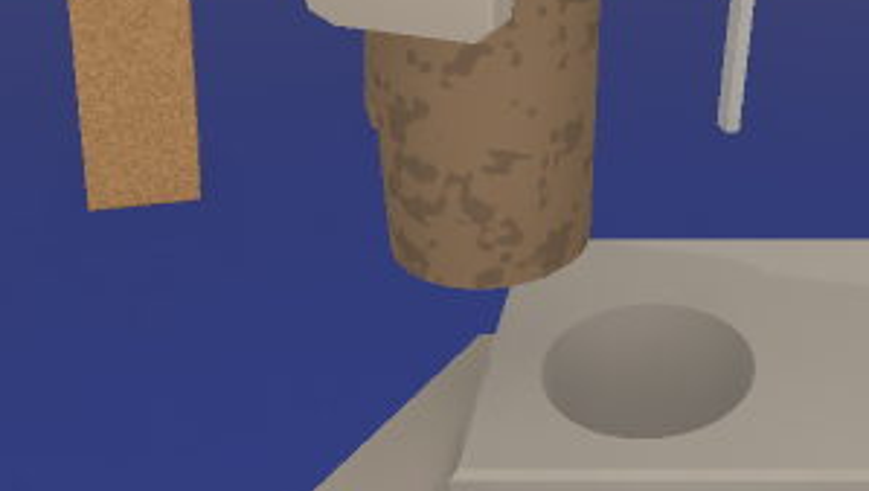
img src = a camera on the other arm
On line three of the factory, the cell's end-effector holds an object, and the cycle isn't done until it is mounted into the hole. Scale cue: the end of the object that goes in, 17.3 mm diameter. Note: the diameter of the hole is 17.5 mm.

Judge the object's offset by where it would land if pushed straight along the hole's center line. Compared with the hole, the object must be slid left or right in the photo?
Right

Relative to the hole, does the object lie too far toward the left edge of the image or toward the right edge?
It lies too far toward the left edge.

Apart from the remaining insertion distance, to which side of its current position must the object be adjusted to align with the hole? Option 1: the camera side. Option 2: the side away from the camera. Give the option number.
1

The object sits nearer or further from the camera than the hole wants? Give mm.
Further, 5 mm.

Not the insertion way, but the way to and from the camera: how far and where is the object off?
5 mm too far from the camera

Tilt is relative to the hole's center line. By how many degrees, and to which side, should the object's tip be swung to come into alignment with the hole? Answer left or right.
2.2 degrees, right
